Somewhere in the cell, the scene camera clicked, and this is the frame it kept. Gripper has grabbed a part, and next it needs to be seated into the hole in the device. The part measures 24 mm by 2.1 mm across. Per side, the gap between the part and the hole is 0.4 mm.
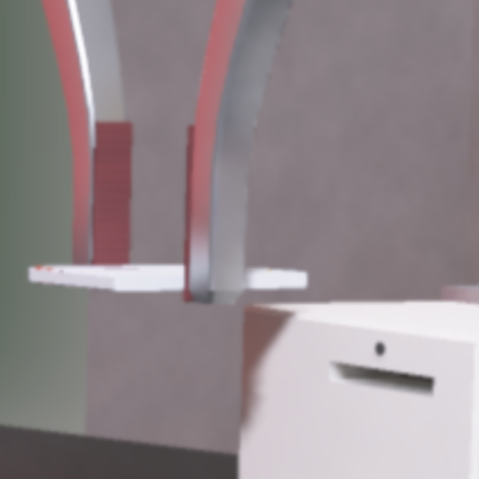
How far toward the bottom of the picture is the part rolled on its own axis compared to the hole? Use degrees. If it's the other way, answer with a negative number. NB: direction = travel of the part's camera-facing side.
-1
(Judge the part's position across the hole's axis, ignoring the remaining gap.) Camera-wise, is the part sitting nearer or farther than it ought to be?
farther
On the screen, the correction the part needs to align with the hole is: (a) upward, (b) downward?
(b) downward
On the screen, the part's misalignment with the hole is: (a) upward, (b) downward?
(a) upward
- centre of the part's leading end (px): [260, 275]
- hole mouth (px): [380, 378]
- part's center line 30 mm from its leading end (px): [83, 278]
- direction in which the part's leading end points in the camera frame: [0.78, -0.05, 0.62]
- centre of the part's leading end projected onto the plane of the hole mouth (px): [266, 275]
